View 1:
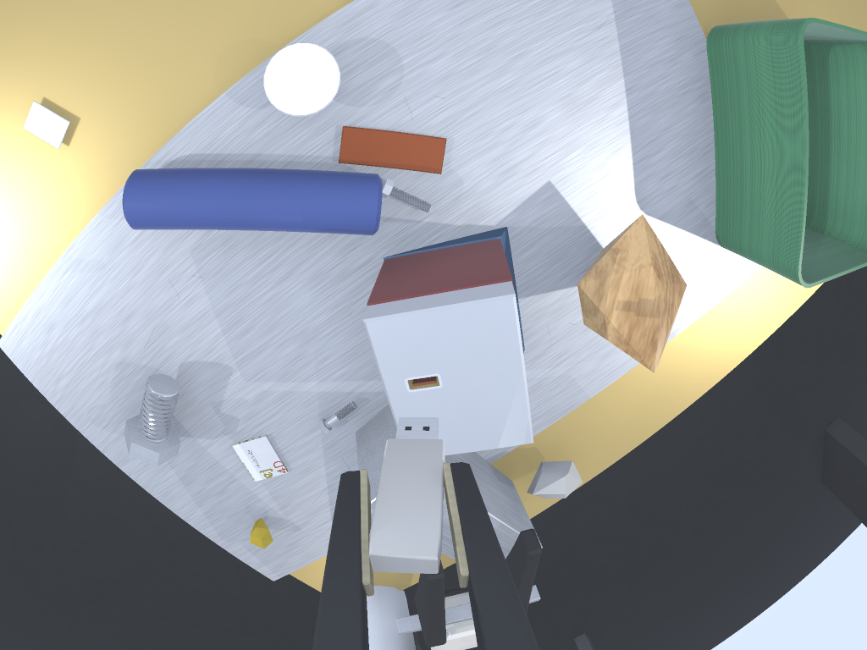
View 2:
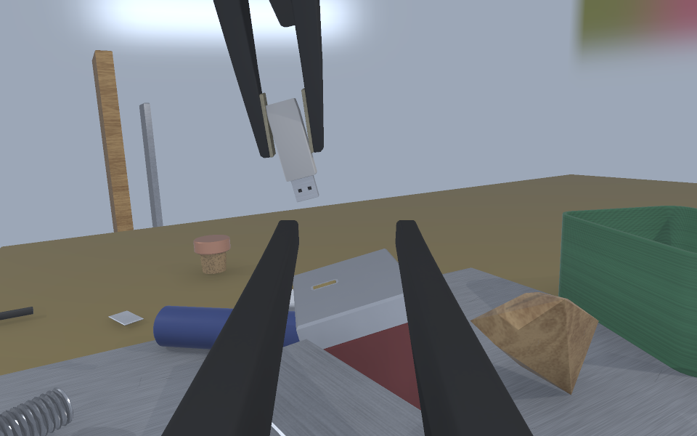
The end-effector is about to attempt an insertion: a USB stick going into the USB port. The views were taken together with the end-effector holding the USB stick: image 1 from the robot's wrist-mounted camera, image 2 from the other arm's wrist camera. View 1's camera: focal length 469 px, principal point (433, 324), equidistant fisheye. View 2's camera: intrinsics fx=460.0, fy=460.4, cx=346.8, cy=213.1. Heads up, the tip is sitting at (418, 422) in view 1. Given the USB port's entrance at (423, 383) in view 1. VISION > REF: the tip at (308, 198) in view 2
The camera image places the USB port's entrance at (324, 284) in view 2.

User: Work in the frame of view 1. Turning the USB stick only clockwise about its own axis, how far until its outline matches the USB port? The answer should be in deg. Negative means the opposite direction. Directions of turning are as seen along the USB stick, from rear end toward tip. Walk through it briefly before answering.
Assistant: Across its tip, its midline runs from (399, 422) to (438, 422)
Matched to the USB port, that would run from (399, 424) to (438, 419)
So it's rolled about 10° clockwise
Answer: -10
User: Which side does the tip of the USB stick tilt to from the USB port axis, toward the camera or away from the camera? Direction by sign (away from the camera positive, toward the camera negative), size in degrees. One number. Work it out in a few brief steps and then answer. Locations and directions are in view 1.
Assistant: Tip at (418, 422)
50 mm back along its center line: (404, 557)
If it were straight, that would be at (404, 559)
The difference has a component of 1.4 px toward the camera
At about 2.34 px/mm, that's 1.4 / 2.34 = 0.6 mm
Its rear end leans asin(0.6 / 50) = 1° that way, so its tip points away from the camera
Answer: 1
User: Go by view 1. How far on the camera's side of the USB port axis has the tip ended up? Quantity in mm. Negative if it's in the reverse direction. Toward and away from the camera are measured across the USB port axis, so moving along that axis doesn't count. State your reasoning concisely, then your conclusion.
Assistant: View 1: tip at (418, 422), USB port at (423, 383)
View 2: tip at (308, 198), USB port at (324, 284)
Let g be the gap along the axis, d the offset away from view 1's camera, and s the offset to the right in view 1
s ≈ -0.2 mm
In view 1 it looks 12.2 mm out along the axis: 0.57 g + 0.82 d = 12.2
In view 2 it looks 45.8 mm out along the axis: 0.94 g - 0.32 d - 0.1 s = 45.8
Solving: g = 43.5 mm, d = -15.3 mm
Answer: 15.3
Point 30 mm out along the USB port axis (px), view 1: (418, 431)
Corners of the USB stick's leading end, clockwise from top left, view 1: (398, 416), (438, 416), (438, 428), (399, 427)
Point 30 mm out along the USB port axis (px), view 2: (308, 230)
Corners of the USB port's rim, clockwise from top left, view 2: (312, 286), (335, 279), (336, 282), (313, 289)
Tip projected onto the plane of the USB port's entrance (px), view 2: (329, 273)
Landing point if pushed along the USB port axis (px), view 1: (426, 350)
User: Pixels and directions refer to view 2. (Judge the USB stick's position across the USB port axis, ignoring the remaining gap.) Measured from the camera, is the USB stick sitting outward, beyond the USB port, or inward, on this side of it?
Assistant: Outward
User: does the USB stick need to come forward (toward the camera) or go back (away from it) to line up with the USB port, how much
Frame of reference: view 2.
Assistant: forward, 14.8 mm
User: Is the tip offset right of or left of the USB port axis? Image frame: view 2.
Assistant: Right
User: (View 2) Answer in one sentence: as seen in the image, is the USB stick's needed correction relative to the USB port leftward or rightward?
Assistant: Its needed correction is leftward.
